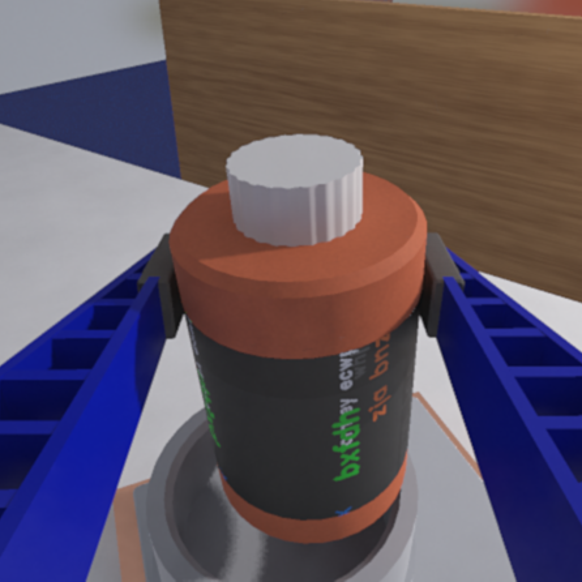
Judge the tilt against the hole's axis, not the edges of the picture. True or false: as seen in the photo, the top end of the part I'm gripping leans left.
True
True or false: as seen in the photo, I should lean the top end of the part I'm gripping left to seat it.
False
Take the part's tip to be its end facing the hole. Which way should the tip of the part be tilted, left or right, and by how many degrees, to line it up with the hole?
Left, 3 degrees
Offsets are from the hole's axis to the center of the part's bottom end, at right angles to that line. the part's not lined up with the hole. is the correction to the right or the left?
to the left
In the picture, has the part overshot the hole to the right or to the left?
It has overshot to the right.
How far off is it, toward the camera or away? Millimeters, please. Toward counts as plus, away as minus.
-4 mm
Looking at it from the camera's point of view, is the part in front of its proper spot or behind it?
behind
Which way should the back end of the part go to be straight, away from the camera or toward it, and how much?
Away from the camera, 2 degrees.
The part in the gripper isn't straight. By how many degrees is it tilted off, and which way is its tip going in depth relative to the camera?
2°, tip away from the camera
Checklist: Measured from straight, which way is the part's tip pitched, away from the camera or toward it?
The tip is pitched 2° away from the camera.
